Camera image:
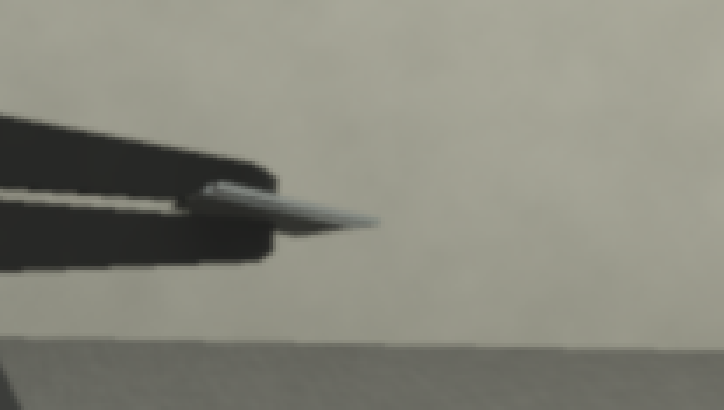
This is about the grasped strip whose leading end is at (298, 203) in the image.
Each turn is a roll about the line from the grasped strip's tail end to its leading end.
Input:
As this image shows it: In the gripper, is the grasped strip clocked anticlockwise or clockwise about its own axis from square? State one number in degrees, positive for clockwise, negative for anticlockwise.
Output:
8
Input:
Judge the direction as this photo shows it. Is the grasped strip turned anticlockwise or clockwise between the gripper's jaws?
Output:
clockwise
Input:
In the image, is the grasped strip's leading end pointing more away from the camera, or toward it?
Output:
toward
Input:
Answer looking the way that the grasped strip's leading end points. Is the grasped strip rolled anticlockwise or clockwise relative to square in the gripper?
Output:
anticlockwise
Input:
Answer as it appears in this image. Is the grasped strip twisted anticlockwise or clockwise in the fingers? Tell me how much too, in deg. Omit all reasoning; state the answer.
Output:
clockwise, 8°
